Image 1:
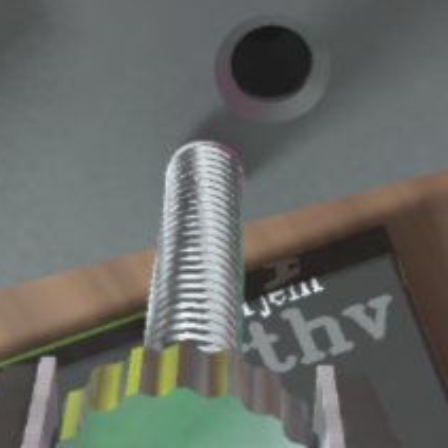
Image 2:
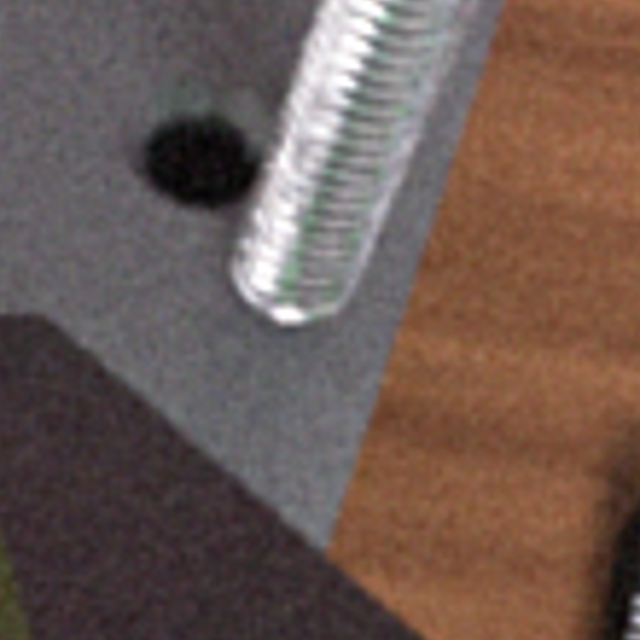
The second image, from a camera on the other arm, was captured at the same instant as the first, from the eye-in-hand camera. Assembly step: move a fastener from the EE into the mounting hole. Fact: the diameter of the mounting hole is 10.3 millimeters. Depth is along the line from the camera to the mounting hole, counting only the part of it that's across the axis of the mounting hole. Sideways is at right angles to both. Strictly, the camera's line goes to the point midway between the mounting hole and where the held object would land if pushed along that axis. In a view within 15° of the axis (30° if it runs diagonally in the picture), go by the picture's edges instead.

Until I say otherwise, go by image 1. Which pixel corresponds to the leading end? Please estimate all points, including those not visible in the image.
(205, 174)
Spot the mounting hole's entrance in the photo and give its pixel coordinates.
(271, 69)
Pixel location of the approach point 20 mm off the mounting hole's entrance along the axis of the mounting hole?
(278, 134)
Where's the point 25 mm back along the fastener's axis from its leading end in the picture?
(198, 270)
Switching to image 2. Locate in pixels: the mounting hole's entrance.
(206, 147)
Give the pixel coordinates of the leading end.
(291, 273)
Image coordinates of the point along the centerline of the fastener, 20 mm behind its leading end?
(350, 121)
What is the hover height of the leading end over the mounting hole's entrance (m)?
0.0025
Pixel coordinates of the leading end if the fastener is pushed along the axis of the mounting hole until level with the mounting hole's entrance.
(284, 291)
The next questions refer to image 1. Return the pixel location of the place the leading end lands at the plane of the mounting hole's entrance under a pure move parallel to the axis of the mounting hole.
(205, 165)
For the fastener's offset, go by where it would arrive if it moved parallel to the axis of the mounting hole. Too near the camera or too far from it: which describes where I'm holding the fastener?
Too far from it.
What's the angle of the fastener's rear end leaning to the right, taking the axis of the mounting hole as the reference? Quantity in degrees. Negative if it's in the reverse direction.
-1
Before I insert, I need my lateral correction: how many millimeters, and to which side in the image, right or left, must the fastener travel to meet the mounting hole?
8.8 mm, right
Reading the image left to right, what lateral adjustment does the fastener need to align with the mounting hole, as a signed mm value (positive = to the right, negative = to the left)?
+8.8 mm
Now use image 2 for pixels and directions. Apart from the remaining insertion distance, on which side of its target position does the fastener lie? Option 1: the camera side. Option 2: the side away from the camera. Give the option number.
1
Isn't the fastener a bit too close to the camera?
Yes
